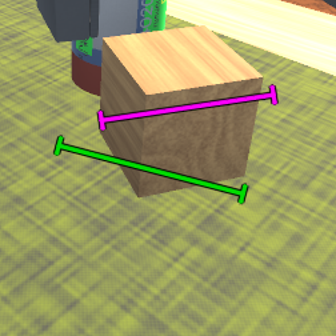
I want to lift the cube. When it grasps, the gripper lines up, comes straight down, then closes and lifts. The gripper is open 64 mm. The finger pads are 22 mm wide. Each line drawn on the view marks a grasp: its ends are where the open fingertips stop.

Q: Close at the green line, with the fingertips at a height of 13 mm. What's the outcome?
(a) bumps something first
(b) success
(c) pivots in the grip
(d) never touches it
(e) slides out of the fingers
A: e
